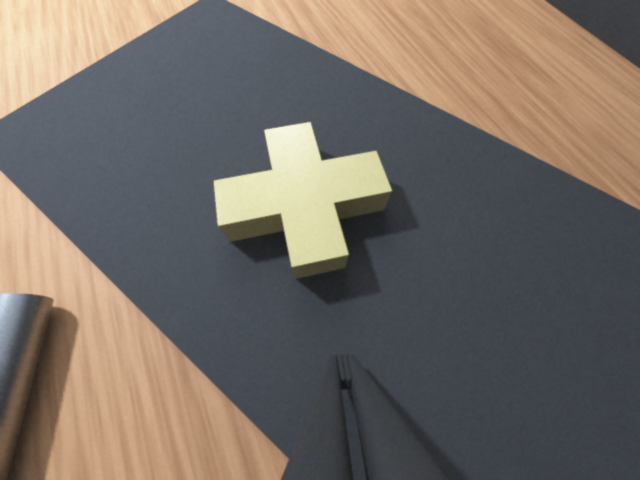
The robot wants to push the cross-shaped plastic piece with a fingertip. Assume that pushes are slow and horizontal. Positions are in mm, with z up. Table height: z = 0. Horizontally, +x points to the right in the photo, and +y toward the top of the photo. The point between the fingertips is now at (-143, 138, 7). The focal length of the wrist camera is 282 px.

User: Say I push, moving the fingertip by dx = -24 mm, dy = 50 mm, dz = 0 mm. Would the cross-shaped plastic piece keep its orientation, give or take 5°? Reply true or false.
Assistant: false

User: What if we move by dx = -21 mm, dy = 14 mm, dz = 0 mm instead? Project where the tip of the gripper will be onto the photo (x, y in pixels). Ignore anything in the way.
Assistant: (296, 325)
